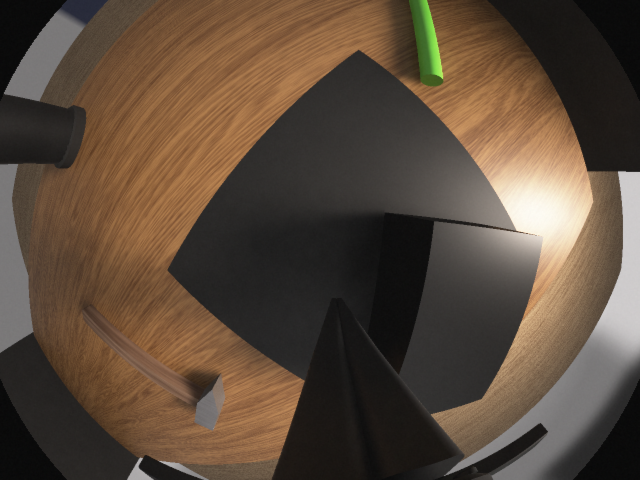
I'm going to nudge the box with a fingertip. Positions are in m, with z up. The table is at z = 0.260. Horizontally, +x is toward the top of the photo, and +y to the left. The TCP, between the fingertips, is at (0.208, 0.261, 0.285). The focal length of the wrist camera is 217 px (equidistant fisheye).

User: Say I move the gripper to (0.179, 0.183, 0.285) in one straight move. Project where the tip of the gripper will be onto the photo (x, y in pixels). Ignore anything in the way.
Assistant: (432, 332)

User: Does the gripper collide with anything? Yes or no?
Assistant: Yes
